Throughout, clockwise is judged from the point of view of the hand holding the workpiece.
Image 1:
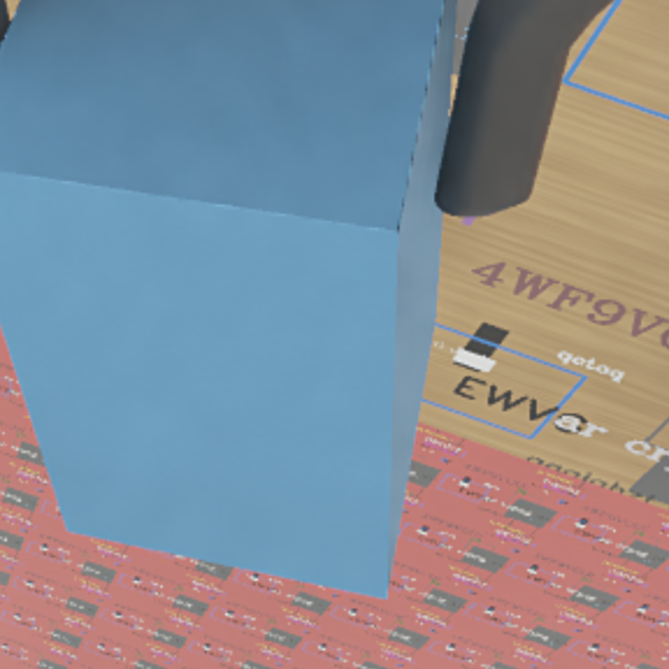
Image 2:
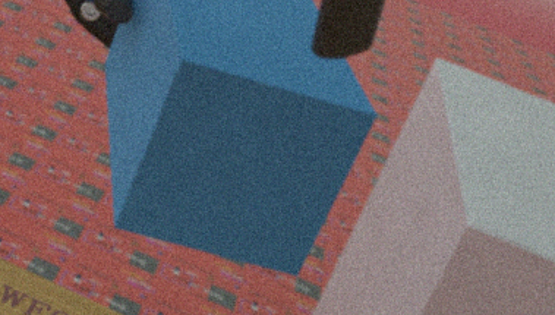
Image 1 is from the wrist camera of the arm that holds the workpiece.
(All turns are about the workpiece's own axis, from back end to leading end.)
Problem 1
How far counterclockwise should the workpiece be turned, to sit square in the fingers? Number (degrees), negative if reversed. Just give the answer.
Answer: 15.6

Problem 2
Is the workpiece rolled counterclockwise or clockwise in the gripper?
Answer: Clockwise
